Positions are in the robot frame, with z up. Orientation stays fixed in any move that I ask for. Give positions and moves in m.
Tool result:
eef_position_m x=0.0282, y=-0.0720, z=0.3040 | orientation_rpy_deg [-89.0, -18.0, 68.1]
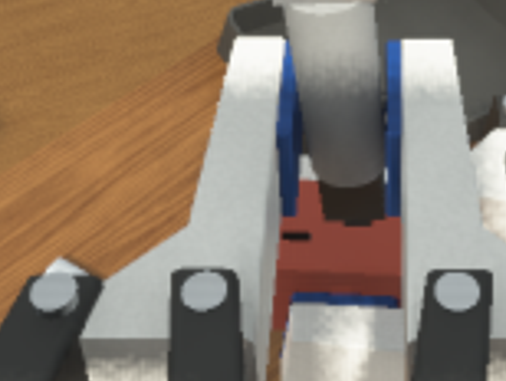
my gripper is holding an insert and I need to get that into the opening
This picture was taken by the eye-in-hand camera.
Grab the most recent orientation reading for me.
[-89.0, -18.0, 68.1]

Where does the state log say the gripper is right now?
x=0.0282, y=-0.0720, z=0.3040

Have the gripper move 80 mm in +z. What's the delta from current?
x=0.0000, y=0.0000, z=0.0800
